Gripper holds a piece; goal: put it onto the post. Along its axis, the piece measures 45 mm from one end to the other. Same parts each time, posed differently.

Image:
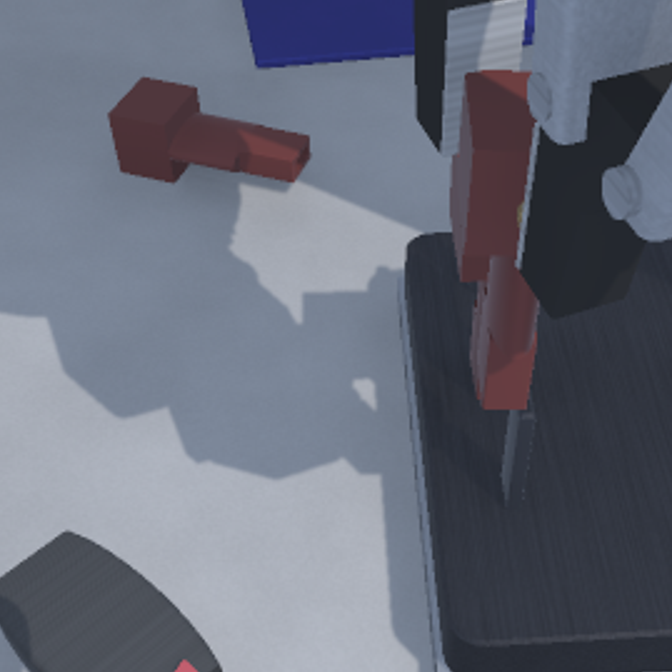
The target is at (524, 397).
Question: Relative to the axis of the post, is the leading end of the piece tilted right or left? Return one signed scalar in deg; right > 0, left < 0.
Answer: -1

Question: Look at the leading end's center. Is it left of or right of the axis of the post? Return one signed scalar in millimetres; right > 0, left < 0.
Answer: -4

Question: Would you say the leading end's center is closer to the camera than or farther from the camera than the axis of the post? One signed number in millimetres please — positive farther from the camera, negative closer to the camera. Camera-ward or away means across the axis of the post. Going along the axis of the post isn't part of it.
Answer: +2

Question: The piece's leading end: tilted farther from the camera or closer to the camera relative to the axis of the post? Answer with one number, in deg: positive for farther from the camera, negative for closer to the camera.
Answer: -1
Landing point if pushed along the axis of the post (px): (500, 385)

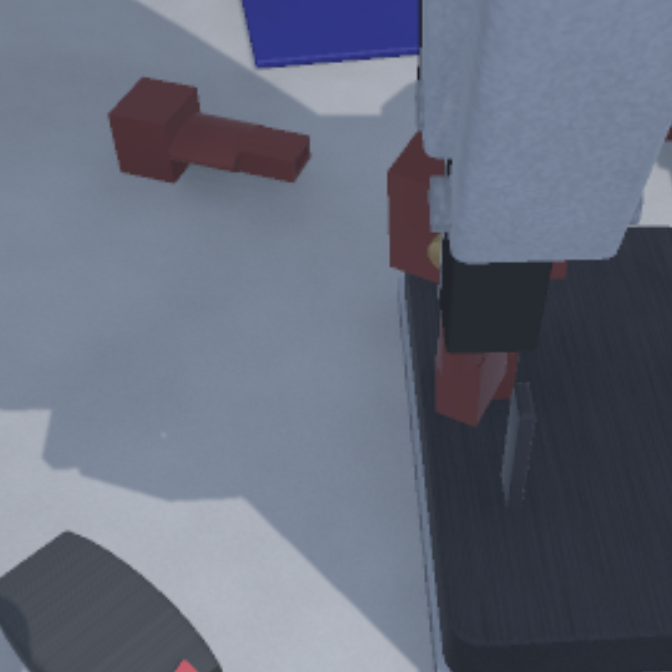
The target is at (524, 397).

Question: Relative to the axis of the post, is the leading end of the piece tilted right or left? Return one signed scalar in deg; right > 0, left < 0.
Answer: +1

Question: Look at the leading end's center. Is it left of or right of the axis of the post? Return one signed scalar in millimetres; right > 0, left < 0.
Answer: -8

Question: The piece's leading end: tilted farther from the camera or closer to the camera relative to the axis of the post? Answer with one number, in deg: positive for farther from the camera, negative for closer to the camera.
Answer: +6
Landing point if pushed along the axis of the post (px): (470, 395)

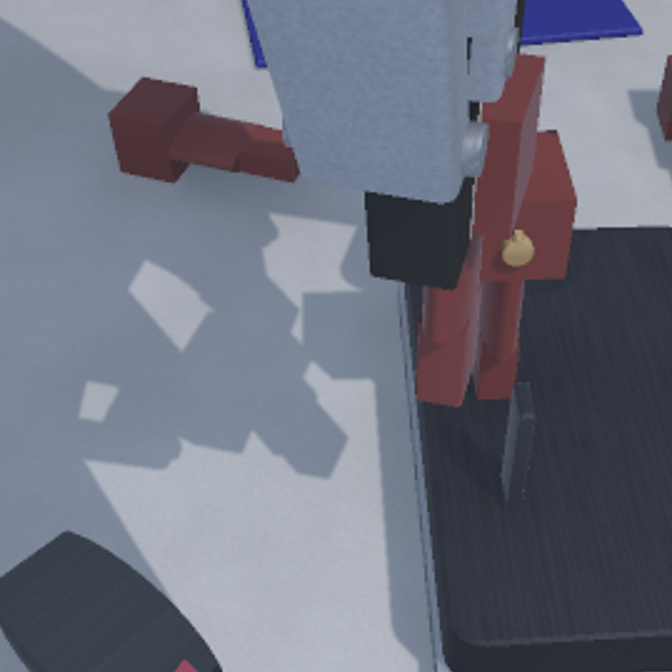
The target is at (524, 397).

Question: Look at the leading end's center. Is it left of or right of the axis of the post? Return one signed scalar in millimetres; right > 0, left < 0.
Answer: -12

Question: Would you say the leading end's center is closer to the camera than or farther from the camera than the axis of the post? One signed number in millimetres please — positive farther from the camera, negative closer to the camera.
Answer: -2

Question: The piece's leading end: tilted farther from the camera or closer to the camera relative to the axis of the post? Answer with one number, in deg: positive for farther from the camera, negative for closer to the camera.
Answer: -6
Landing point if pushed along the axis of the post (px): (444, 399)

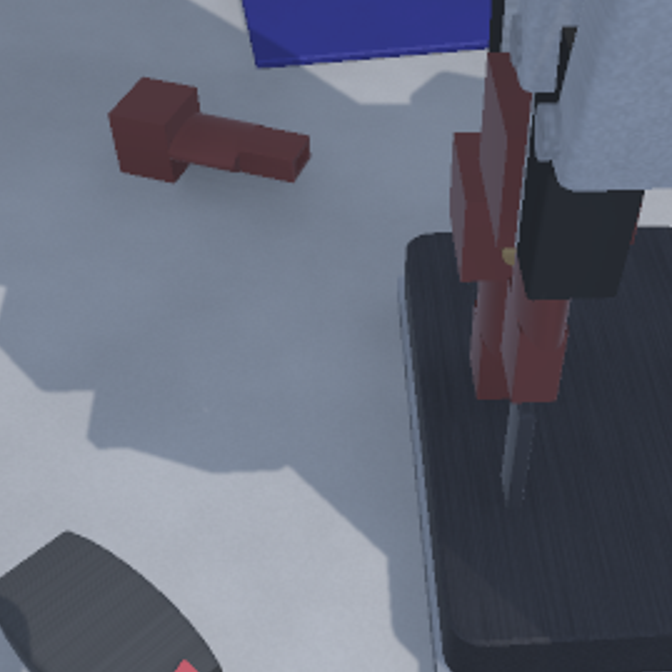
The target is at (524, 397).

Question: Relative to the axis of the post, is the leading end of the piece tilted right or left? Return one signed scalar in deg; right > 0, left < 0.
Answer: 0

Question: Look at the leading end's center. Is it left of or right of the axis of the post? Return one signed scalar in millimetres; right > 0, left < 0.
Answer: 0

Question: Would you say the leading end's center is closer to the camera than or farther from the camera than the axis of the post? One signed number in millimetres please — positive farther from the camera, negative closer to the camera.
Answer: 0

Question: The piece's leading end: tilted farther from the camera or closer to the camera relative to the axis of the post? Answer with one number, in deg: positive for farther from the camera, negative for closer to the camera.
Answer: 0
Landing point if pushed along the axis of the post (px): (524, 397)

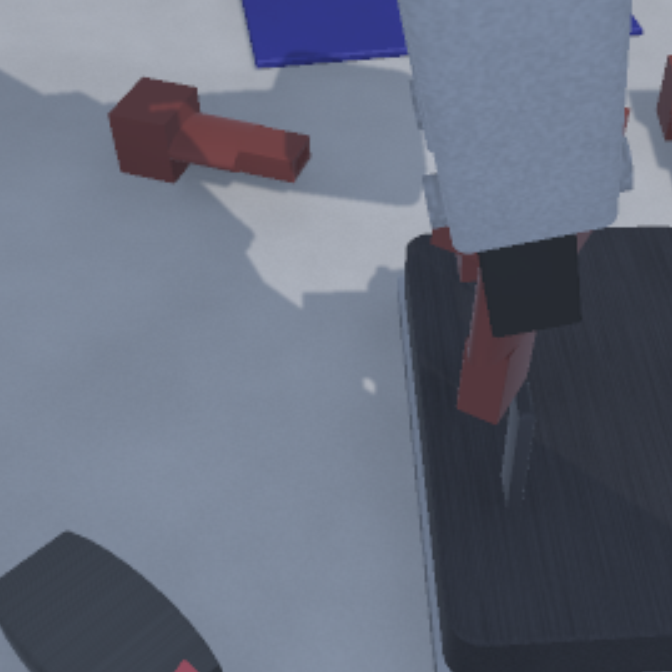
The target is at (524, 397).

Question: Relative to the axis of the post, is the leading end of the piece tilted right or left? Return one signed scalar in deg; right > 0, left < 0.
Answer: -3

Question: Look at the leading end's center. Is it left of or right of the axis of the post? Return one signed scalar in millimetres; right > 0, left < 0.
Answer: -5

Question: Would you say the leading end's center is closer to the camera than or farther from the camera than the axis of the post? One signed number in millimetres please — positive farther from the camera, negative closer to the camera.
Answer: -1

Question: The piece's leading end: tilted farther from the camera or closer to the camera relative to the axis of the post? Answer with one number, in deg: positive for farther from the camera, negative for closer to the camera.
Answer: 0
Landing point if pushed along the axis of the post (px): (491, 399)

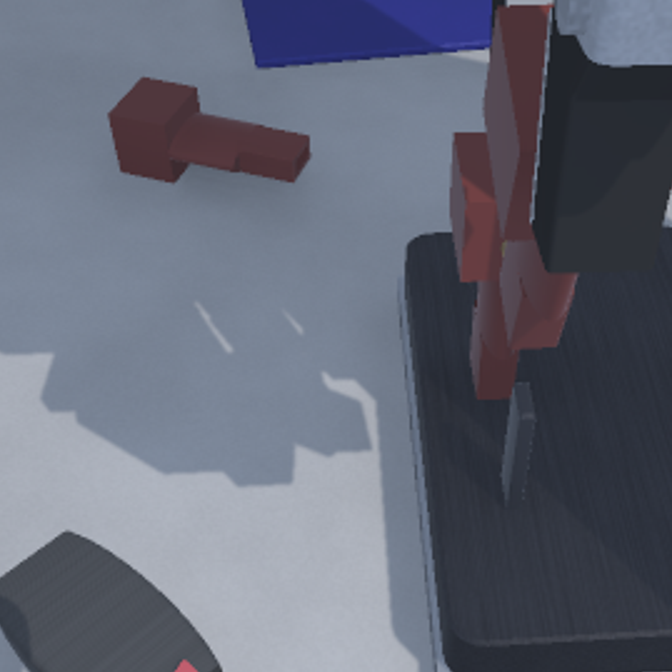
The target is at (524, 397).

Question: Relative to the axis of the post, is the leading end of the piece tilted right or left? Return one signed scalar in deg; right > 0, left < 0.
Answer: -4

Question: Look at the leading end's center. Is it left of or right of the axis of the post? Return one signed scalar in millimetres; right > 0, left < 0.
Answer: -1

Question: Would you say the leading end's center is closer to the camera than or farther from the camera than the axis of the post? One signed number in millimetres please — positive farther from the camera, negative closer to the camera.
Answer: 0

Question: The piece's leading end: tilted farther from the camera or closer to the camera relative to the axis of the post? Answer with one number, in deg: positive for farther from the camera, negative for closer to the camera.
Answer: +17
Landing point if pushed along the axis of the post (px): (515, 398)

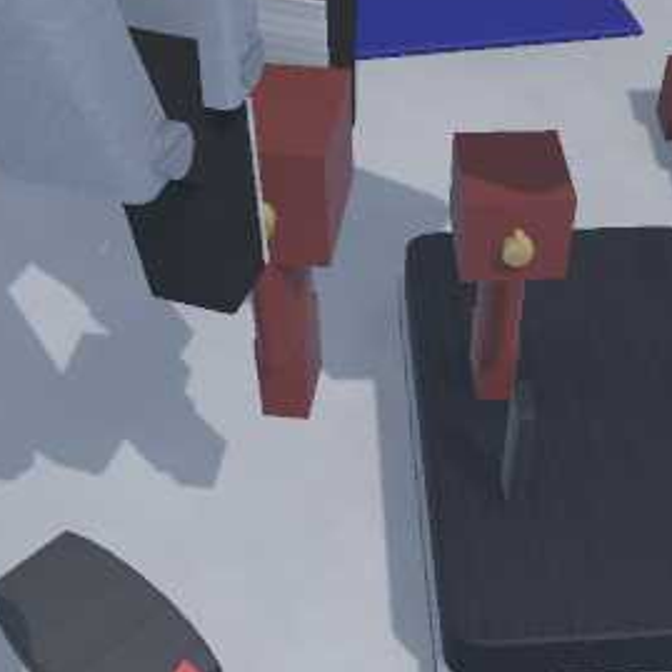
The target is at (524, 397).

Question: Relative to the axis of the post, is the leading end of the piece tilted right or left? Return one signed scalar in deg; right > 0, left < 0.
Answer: 0

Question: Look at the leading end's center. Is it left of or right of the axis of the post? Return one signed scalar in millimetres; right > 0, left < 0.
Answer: -34

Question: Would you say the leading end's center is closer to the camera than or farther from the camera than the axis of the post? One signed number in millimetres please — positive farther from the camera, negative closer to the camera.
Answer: -4

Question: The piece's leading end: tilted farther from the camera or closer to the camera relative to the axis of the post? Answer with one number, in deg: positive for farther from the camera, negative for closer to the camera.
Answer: 0
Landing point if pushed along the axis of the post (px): (295, 409)

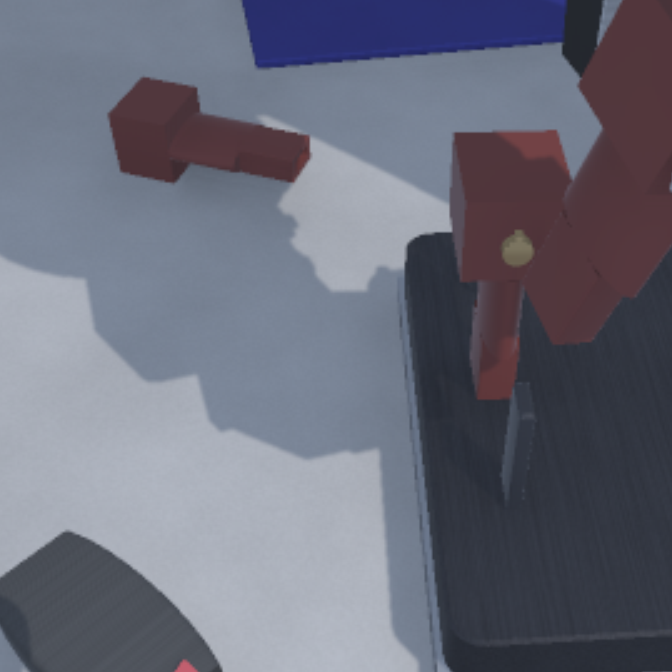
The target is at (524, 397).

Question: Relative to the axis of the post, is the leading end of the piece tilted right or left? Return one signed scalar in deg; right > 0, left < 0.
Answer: -18

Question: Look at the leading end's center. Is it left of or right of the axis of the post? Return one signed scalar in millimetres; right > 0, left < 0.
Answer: +3

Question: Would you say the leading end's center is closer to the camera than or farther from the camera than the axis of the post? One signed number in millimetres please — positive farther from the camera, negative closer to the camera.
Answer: +2

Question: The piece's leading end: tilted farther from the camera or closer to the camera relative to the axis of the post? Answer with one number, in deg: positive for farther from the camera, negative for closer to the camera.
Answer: +1
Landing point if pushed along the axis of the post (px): (542, 391)
